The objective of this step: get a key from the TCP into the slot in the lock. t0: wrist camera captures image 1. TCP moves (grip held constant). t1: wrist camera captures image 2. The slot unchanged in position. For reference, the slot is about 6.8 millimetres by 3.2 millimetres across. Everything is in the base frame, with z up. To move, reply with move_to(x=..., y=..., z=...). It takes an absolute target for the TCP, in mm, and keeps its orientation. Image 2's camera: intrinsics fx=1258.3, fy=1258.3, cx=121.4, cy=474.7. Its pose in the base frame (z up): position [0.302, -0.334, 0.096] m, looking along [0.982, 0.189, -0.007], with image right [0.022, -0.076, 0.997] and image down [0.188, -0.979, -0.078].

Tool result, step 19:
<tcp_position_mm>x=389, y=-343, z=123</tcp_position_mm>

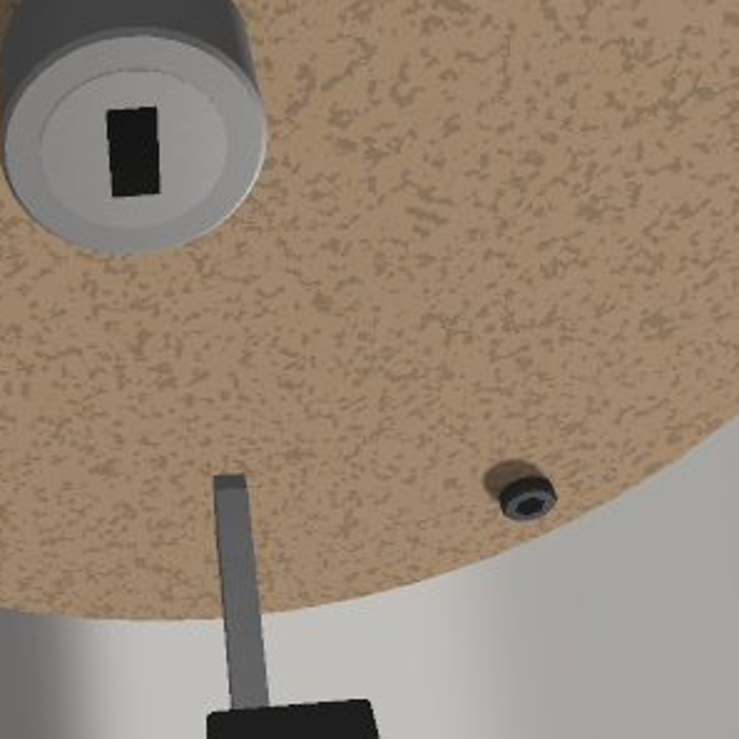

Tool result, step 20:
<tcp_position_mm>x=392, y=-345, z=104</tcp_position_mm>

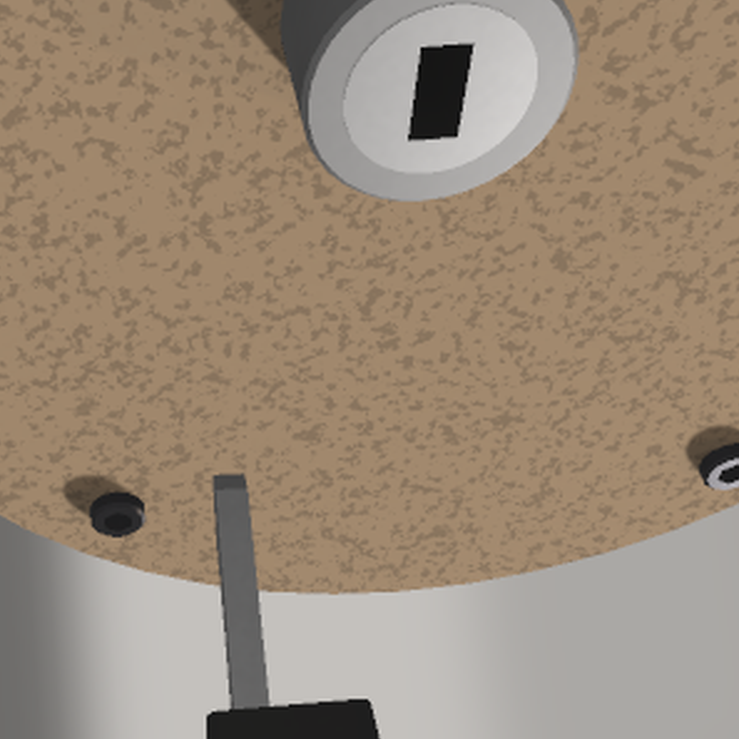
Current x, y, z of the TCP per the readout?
x=392, y=-345, z=104

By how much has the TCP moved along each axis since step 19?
x=3, y=-2, z=-19

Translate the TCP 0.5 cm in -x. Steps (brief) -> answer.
Now at x=392, y=-345, z=104
Move by x=-5, y=0, z=0
x: 392 - 5 = 387
y: -345 + 0 = -345
z: 104 + 0 = 104
Answer: move_to(x=387, y=-345, z=104)
